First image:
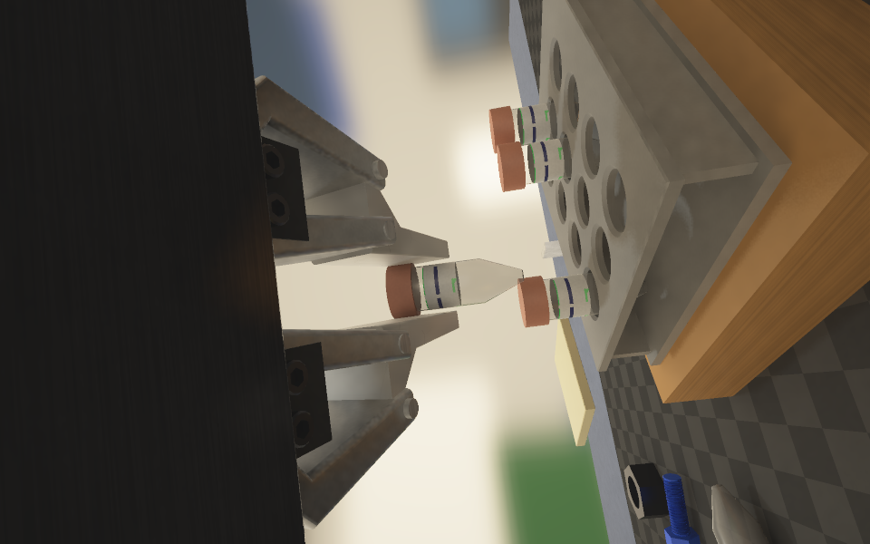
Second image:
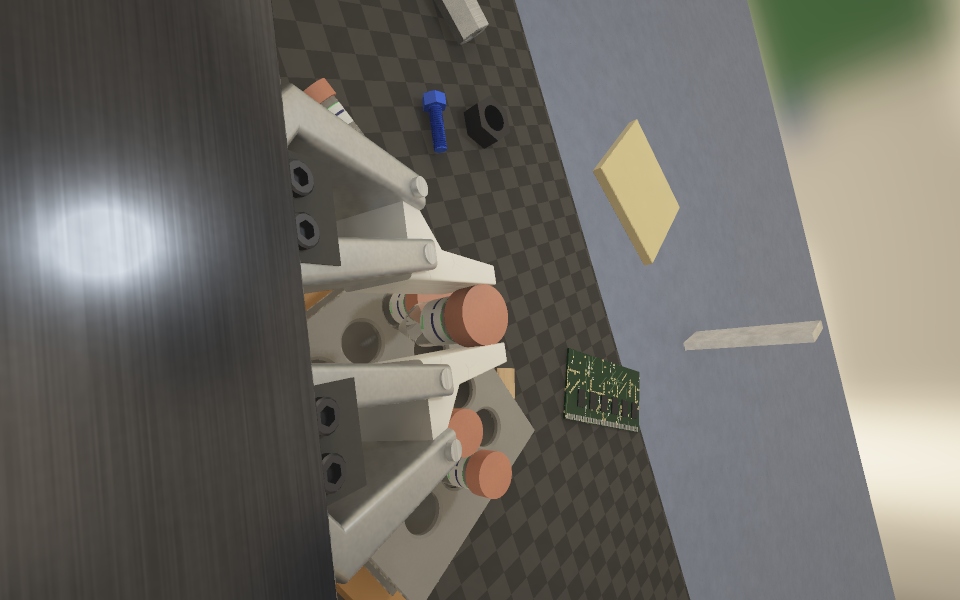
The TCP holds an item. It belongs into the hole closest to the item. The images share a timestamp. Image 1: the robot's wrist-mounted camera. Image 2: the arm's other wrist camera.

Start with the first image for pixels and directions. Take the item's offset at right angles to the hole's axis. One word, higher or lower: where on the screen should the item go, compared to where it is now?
higher
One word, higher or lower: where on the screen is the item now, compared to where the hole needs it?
lower
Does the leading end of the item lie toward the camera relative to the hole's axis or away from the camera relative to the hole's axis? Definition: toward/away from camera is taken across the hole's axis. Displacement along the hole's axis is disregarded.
away
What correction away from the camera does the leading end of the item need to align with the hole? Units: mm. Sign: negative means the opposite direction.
-2.9
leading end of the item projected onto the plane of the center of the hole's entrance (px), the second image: [369, 334]
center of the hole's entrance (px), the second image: [363, 342]
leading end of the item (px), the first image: [523, 275]
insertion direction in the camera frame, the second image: [-0.66, 0.14, 0.73]
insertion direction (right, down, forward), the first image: [0.98, -0.14, -0.10]
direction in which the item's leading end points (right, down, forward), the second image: [-0.67, 0.13, 0.73]
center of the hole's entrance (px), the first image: [600, 254]
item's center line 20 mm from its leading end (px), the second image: [437, 322]
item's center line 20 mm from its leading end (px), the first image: [460, 283]
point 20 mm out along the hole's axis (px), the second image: [391, 338]
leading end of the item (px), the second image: [403, 328]
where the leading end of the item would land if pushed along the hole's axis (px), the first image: [599, 264]
